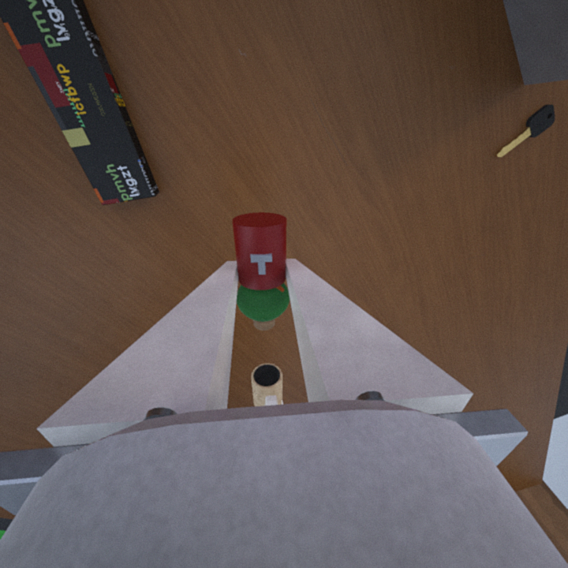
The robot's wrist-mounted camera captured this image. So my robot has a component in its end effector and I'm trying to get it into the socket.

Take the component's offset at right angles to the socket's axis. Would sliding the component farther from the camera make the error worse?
Yes
